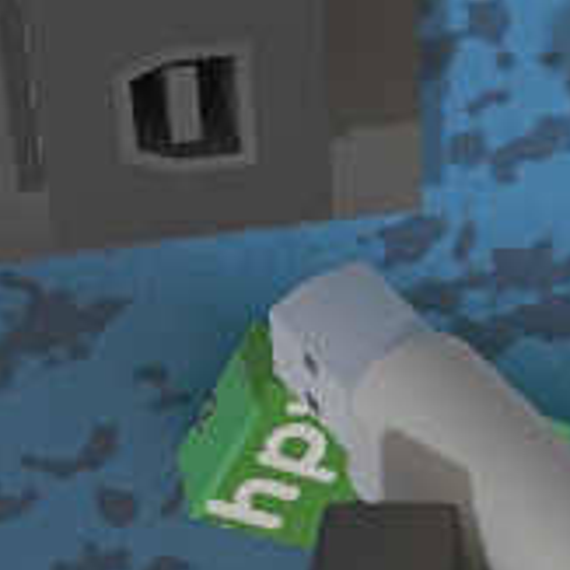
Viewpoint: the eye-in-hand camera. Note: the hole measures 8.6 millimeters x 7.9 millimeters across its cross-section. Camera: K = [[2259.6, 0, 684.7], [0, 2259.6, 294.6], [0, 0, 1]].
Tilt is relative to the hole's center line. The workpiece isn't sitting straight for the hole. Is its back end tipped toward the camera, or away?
Away

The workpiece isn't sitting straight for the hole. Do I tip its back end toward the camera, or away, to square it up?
Toward

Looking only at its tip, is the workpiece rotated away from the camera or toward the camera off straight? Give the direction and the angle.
Toward the camera, 7.1°

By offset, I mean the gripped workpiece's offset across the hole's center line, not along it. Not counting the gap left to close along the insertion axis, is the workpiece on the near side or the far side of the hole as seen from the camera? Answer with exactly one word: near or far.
far

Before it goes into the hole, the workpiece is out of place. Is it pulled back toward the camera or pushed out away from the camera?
Pushed out

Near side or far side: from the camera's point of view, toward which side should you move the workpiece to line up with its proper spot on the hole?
Near side

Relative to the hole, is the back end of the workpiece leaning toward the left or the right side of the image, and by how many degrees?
Toward the right side, 18.5 degrees

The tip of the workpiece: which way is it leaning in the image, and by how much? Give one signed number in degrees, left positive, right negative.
18.5°

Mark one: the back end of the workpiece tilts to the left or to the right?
right

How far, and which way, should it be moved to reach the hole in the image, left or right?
4.5 mm left

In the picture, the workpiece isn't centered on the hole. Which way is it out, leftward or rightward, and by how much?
Rightward, 4.5 mm
